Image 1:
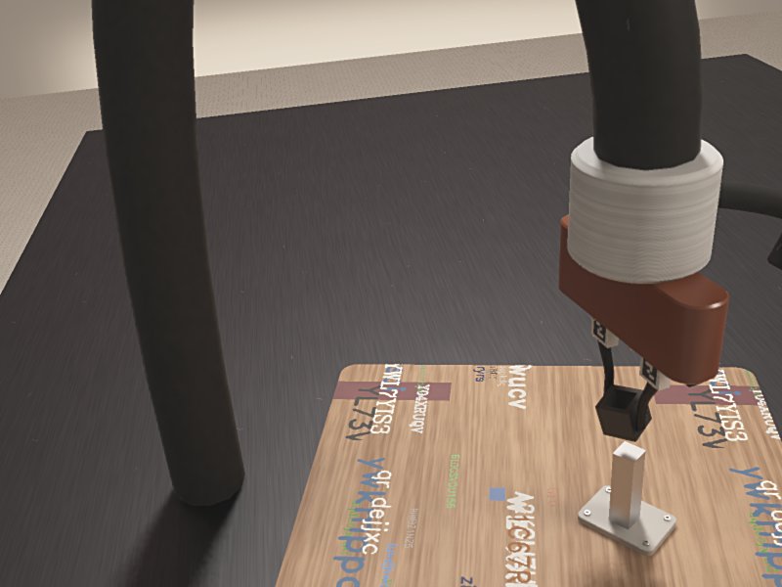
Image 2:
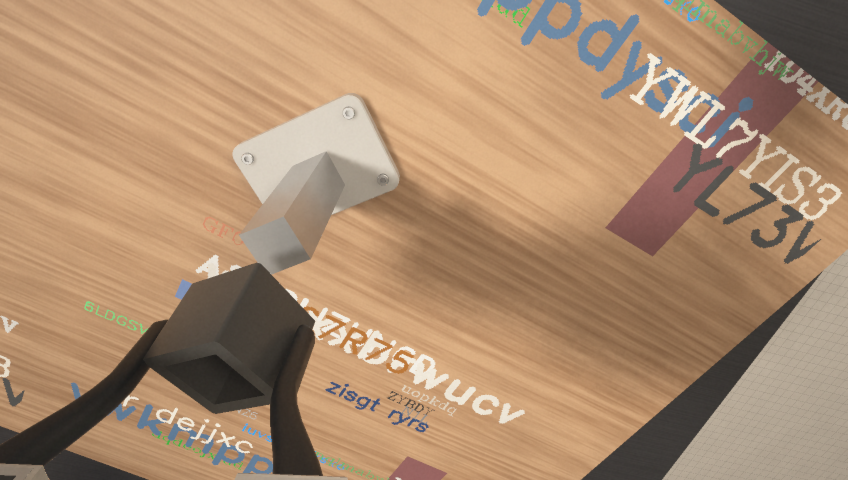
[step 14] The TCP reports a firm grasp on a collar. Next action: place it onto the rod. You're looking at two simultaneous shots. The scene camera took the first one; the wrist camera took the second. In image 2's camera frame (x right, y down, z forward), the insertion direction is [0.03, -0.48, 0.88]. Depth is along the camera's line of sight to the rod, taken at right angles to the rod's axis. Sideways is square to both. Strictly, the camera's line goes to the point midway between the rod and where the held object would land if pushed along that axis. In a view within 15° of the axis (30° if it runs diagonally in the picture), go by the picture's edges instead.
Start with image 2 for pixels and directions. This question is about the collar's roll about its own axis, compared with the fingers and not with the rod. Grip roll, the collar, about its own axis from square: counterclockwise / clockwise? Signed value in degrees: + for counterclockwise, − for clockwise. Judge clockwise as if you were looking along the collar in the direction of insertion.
28

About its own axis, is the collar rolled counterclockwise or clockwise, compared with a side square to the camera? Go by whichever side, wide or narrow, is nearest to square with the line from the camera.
clockwise

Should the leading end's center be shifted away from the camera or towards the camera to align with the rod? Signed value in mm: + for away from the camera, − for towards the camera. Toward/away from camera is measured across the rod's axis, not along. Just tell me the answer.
-2.3

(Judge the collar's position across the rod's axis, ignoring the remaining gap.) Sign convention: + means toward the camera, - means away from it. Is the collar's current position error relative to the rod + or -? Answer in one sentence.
The error is -.

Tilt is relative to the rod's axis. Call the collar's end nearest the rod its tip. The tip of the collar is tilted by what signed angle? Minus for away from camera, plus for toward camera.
+15°

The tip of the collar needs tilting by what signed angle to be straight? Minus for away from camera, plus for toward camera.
-15°

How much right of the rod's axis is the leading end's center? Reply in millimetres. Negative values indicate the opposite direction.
2.6

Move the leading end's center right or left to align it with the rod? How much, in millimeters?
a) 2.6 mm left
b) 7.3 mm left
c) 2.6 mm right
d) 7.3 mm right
a

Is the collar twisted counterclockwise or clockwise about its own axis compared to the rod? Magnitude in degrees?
2° counterclockwise

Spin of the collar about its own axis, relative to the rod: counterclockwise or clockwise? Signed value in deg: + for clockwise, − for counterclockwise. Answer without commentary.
-2
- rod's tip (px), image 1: (629, 451)
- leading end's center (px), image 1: (627, 426)
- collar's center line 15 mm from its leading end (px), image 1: (622, 407)
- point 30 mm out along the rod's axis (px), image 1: (632, 412)
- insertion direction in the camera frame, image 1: [0.08, 0.87, 0.49]
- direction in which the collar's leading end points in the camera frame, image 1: [0.34, 0.82, 0.46]
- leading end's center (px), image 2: (254, 302)
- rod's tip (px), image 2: (275, 247)
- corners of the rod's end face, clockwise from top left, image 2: (238, 235), (283, 216), (310, 259), (267, 276)
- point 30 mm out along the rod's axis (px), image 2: (234, 313)
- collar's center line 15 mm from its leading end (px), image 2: (228, 355)
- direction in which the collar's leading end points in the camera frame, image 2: [0.13, -0.67, 0.73]
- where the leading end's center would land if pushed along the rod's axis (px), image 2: (280, 258)
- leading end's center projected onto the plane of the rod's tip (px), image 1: (625, 454)
